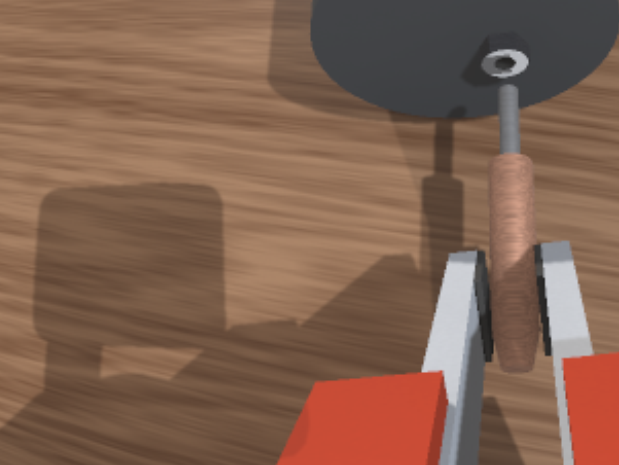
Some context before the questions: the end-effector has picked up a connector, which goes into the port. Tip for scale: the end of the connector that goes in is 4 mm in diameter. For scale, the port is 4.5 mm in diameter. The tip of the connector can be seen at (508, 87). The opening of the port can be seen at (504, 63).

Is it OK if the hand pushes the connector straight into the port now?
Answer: No. Tilt the connector's tail end 3° to the right, pivoting on its tip. Then slide it straight in.
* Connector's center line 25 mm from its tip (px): (511, 196)
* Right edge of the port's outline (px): (515, 62)
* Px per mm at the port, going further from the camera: 2.8
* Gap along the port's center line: 6.2 mm
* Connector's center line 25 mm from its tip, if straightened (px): (519, 197)
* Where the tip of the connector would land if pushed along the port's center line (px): (505, 63)
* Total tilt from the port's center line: 3°
